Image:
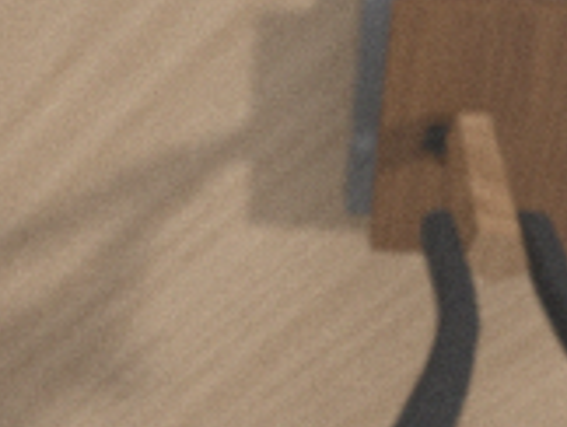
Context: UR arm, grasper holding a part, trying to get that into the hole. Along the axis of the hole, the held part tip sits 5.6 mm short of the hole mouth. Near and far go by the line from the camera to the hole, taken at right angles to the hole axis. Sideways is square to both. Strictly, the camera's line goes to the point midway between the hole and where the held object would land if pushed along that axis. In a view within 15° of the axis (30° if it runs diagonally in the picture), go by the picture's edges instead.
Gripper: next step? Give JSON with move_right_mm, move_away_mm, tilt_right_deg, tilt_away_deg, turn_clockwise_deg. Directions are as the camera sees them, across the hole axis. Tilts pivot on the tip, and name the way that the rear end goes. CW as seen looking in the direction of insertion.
{"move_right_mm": -6.7, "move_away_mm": 3.1, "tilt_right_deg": 6, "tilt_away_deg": 3, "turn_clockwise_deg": 1}
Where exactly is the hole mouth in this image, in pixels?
(443, 144)
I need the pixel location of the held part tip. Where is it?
(472, 132)
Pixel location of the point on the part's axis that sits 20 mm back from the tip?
(480, 175)
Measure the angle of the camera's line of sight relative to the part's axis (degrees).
25
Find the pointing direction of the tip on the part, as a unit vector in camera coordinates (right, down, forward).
[0.17, -0.33, 0.93]
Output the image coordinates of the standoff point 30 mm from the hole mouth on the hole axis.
(469, 212)
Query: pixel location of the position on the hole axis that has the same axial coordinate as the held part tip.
(448, 155)
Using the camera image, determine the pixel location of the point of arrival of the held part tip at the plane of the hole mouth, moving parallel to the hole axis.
(467, 122)
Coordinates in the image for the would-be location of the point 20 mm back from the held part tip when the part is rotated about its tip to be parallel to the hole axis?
(492, 176)
